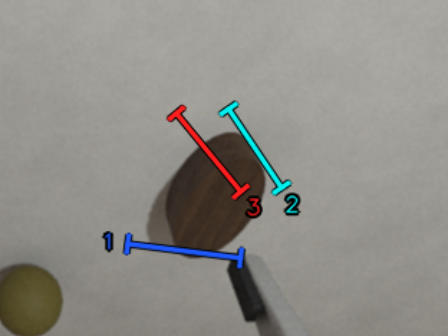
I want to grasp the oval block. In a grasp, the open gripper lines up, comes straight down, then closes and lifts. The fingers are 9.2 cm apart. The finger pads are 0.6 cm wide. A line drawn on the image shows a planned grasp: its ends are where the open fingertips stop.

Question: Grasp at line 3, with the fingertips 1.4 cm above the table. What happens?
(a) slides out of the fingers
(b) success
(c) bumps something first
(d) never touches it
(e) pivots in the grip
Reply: c
